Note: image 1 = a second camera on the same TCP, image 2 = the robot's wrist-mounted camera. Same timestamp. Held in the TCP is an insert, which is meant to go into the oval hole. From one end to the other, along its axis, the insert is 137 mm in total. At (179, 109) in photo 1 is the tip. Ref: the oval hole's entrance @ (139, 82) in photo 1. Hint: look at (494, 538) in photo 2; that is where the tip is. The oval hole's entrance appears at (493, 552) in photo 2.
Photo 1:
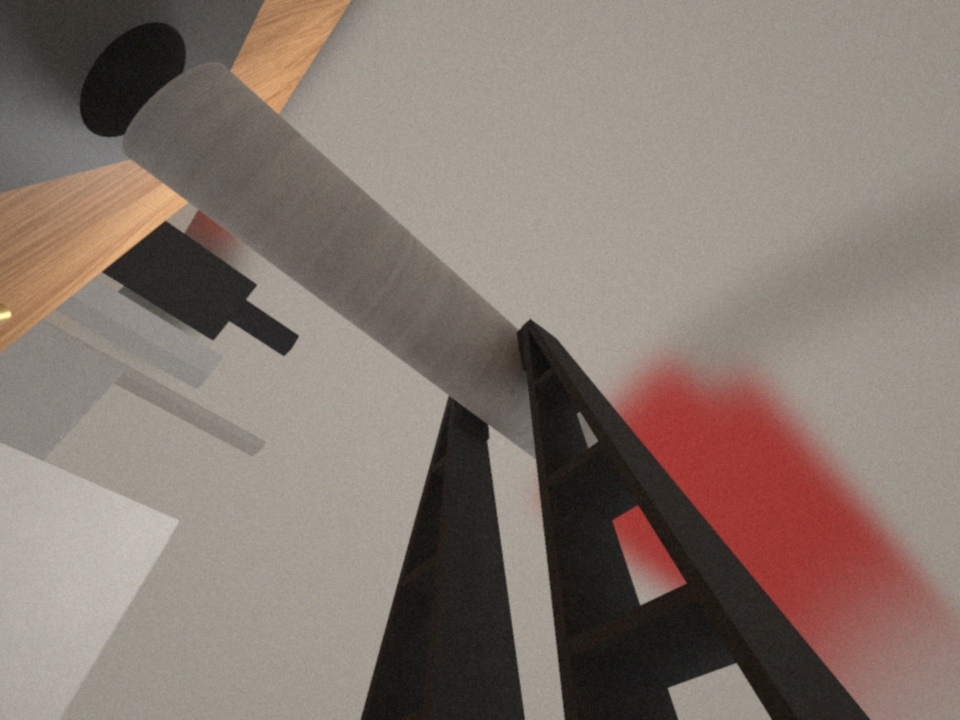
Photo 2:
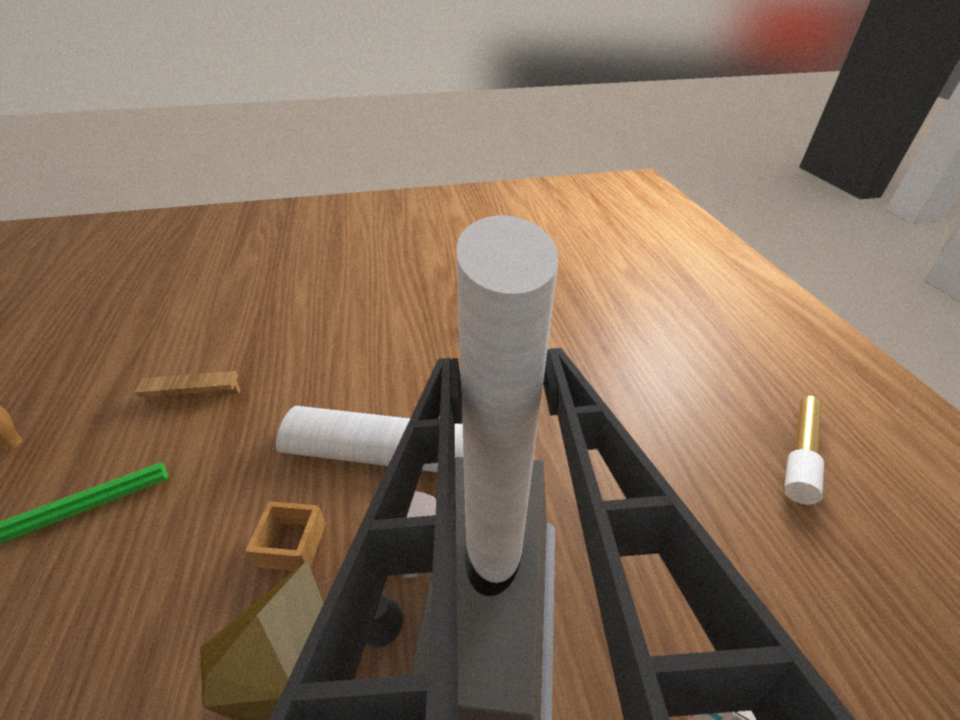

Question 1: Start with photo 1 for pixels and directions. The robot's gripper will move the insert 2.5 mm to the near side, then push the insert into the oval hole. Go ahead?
No. Tilt the insert's tail end 6.6° toward the top of the picture, pivoting on its tip. Twist it 10.2° clockwise, as seen from its tail end. Then make that move, and slide it straight in.
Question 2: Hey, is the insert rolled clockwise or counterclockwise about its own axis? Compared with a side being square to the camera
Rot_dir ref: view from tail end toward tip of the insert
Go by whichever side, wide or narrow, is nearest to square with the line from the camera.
counterclockwise
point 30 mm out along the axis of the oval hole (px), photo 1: (284, 180)
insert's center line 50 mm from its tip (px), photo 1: (373, 268)
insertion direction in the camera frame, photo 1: [-0.78, -0.49, -0.39]
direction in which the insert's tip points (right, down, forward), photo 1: [-0.70, -0.57, -0.42]
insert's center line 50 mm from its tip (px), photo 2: (497, 468)
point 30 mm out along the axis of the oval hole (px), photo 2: (485, 514)
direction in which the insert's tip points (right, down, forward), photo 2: [0.00, 0.74, 0.67]
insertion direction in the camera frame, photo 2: [0.11, 0.75, 0.65]
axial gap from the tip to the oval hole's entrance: 6.9 mm
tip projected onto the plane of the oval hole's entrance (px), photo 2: (495, 547)
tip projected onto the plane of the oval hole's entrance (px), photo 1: (144, 85)
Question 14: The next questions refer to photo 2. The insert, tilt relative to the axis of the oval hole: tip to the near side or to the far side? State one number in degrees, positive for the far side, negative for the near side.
+2.2
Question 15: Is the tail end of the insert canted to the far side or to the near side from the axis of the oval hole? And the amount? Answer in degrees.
near side, 2.2°
